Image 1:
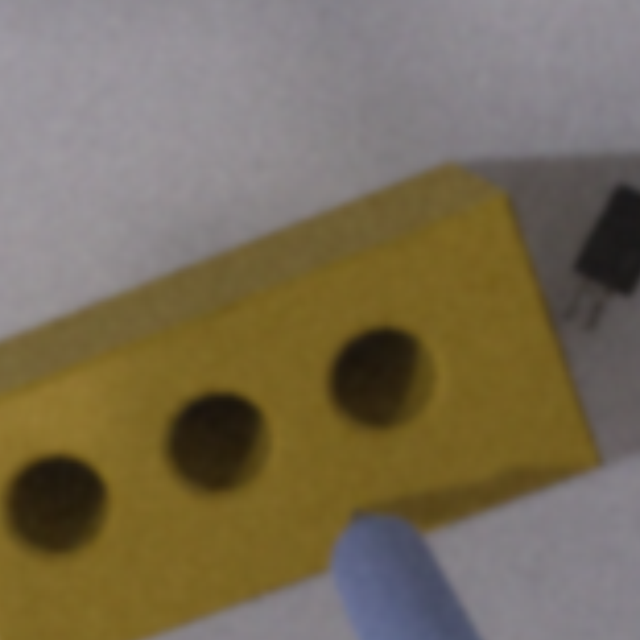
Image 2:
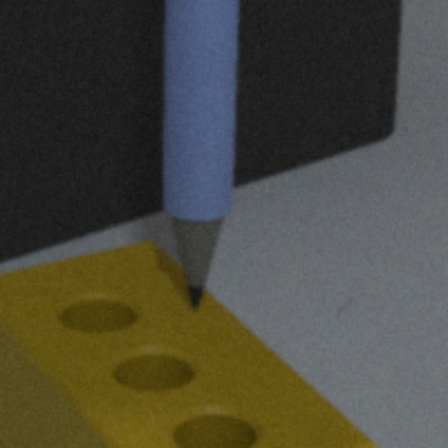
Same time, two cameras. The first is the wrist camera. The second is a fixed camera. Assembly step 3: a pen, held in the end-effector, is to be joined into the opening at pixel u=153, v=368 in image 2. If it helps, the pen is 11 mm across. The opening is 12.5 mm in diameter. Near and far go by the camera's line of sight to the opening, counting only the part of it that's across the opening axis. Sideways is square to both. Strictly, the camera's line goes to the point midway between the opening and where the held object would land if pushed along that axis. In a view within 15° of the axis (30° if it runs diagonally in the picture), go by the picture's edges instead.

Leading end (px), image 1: (356, 512)
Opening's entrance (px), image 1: (221, 444)
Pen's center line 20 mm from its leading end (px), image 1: (384, 569)
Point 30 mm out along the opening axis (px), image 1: (241, 518)
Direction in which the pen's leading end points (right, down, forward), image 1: [-0.01, -0.25, 0.97]
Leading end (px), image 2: (195, 306)
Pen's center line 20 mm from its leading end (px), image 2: (197, 193)
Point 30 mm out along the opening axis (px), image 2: (151, 193)
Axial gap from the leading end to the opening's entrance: 2.1 mm
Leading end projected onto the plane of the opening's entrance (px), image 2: (195, 317)
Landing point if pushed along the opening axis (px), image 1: (354, 507)
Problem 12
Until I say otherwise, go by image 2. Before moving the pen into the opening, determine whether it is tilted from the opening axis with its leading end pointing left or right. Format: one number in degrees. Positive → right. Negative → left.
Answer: -1
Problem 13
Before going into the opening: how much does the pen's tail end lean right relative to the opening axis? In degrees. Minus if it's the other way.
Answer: 1
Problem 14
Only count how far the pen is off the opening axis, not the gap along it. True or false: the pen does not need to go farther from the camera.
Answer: True
